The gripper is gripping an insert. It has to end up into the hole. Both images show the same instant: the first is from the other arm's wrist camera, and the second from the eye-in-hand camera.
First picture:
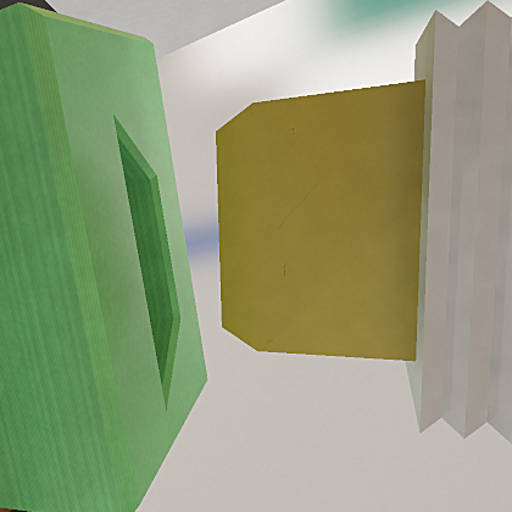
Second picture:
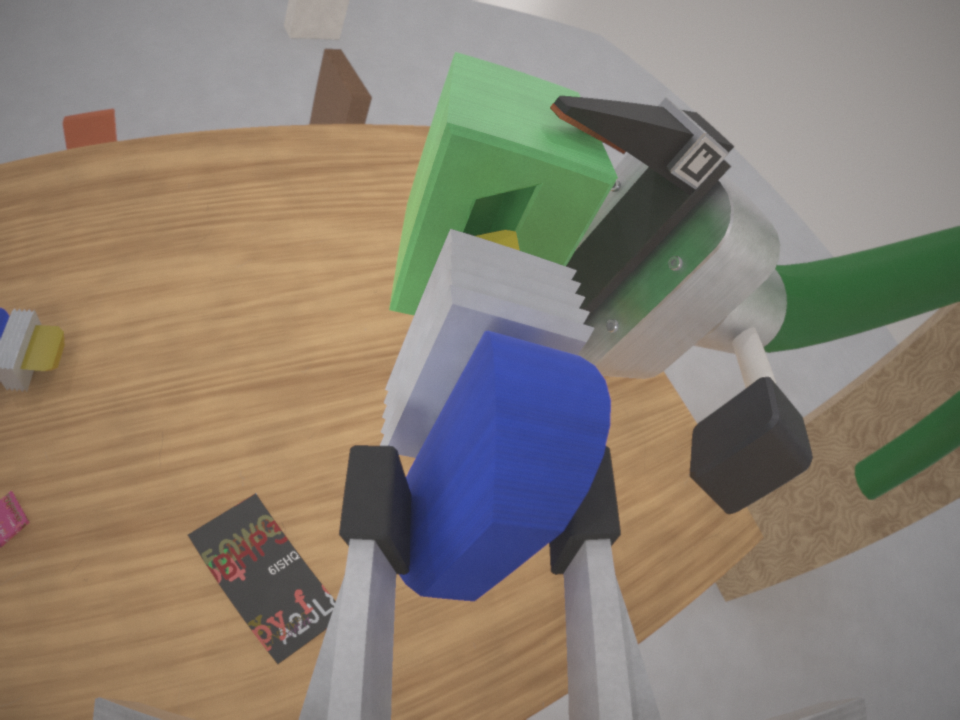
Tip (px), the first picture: (224, 229)
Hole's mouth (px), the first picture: (156, 258)
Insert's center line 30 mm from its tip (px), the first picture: (468, 220)
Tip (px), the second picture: (468, 270)
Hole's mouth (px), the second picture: (485, 242)
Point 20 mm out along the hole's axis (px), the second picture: (486, 293)
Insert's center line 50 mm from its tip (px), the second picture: (475, 429)
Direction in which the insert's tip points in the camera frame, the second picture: [-0.04, -0.71, 0.70]
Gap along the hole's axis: 10.0 mm
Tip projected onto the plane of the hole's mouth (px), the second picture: (468, 246)
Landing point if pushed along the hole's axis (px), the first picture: (160, 237)
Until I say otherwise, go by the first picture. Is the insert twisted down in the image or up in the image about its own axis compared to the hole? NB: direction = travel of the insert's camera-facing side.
Up
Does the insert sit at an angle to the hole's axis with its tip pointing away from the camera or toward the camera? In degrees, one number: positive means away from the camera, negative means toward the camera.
-1
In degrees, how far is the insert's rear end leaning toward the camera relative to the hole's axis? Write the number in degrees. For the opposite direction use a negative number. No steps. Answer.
-1
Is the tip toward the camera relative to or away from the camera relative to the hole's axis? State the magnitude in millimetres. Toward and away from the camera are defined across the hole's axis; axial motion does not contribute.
Away, 3.3 mm
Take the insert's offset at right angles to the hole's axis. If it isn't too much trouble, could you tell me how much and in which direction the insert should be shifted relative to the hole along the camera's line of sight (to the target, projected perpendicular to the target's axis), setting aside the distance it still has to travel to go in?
3.3 mm toward the camera
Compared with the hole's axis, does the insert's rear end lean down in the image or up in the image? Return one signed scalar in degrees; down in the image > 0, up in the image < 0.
6
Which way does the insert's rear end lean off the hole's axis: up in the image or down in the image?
Down
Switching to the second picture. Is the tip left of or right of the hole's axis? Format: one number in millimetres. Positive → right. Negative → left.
-4.5
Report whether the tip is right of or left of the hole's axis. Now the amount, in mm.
Left, 4.5 mm
